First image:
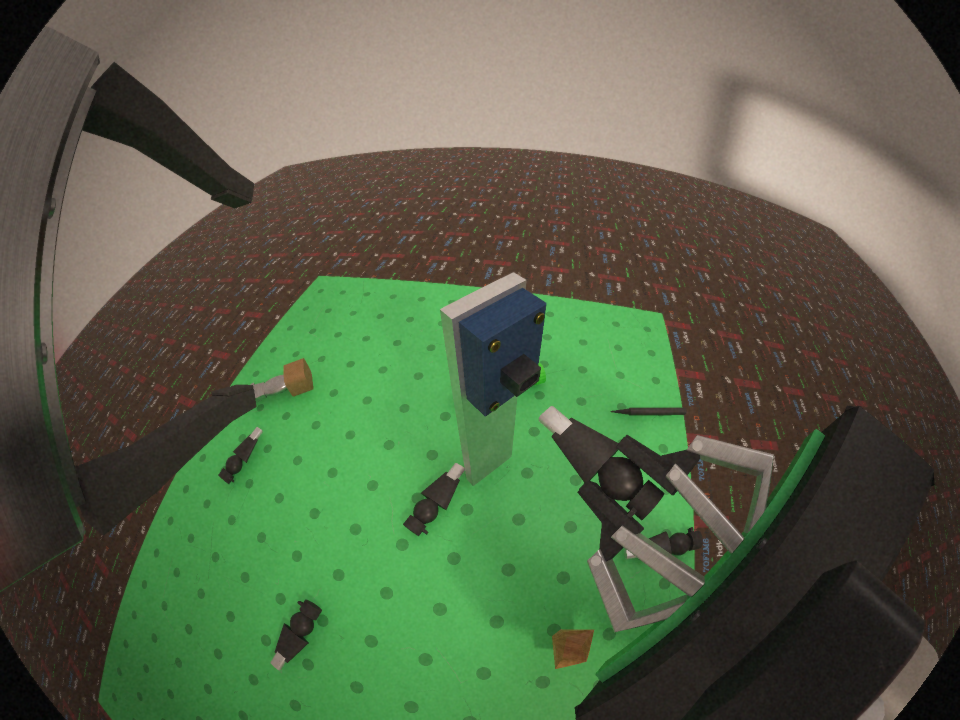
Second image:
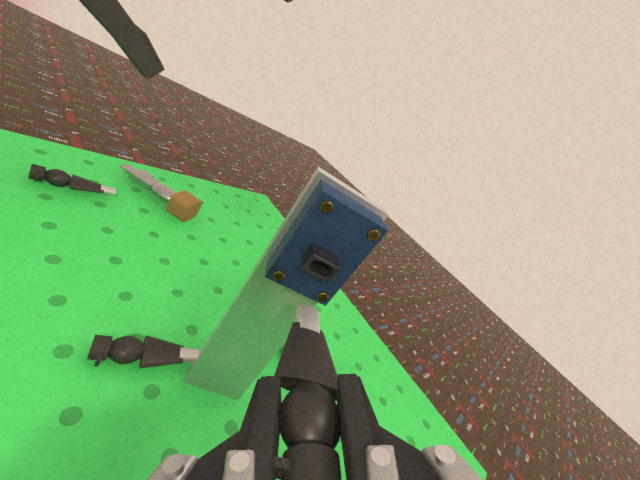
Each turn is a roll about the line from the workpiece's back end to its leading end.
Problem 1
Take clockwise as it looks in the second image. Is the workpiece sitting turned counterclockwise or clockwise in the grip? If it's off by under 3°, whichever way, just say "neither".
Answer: clockwise
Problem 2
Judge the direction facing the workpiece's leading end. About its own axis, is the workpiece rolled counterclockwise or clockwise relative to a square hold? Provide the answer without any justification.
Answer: counterclockwise
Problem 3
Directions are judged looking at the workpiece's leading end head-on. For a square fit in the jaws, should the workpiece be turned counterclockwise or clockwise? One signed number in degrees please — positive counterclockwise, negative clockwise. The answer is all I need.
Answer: -26
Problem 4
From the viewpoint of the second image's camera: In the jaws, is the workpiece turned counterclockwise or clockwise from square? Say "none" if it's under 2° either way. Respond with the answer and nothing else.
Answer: clockwise
